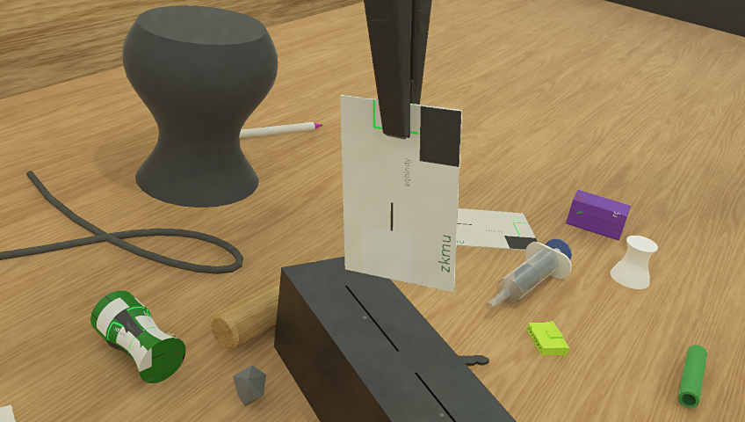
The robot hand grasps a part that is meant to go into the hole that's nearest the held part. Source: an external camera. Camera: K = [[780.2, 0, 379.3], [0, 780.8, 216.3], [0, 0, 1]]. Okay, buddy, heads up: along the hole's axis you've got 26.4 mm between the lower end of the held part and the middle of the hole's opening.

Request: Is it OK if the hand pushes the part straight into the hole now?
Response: Not yet. Tilt the part's top 9° right, pivoting on its tip. Roll it 38° clockwise, as seen from its top. Shift the part 10 mm left and 4 mm farther from the camera. Then push it straight in.
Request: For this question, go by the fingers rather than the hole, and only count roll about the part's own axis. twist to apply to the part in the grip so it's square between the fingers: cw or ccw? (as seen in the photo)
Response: cw
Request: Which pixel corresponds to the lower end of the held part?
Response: (398, 280)
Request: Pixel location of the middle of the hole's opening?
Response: (370, 316)
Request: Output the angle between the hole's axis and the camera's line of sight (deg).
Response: 54
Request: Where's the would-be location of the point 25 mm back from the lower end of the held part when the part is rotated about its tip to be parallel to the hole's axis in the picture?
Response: (406, 234)
